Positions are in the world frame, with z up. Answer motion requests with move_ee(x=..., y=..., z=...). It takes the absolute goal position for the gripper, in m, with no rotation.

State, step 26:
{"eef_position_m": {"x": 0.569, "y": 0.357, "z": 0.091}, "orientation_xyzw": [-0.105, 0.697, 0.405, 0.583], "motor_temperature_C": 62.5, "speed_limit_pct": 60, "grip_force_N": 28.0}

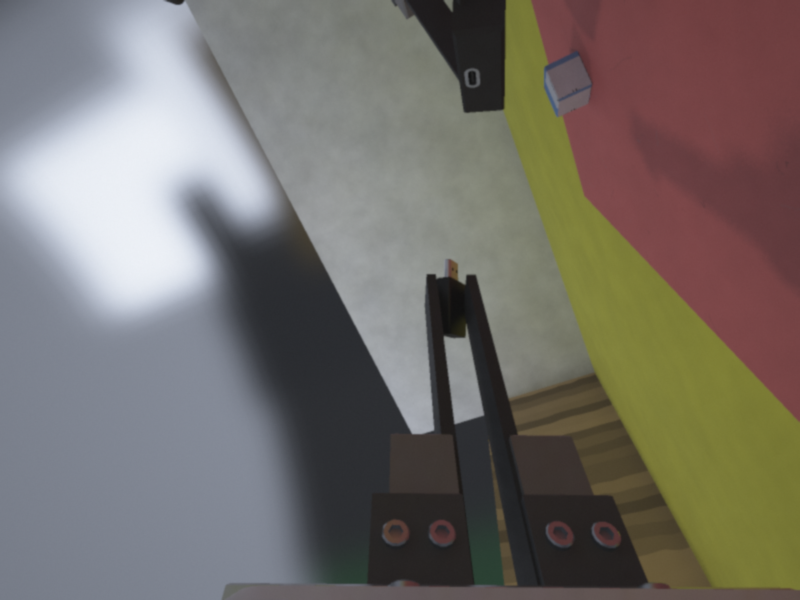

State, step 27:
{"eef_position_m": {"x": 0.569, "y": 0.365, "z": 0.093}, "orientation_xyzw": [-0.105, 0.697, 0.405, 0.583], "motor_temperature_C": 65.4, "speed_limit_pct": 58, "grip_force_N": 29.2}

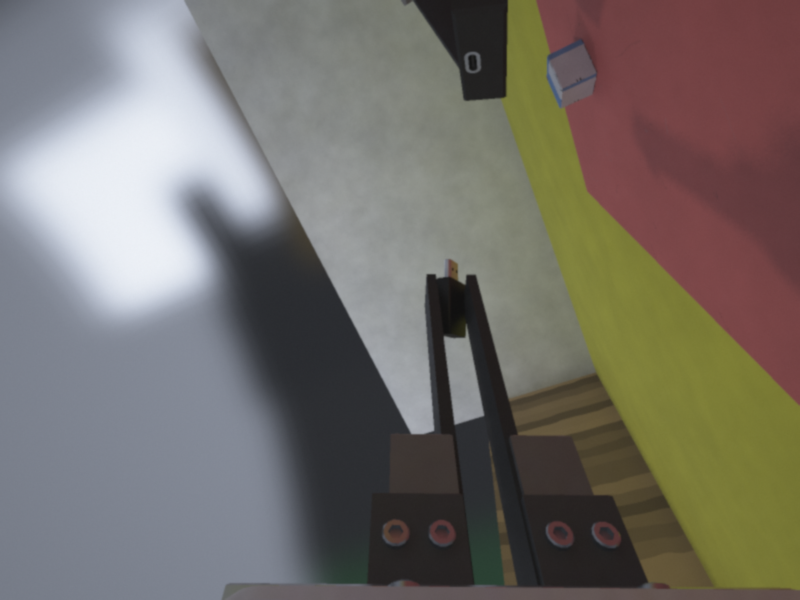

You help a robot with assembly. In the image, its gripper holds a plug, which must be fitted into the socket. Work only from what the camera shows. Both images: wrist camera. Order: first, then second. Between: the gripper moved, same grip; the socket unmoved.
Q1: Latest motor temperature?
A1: 65.4 C
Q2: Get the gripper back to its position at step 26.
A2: move_ee(x=0.569, y=0.357, z=0.091)
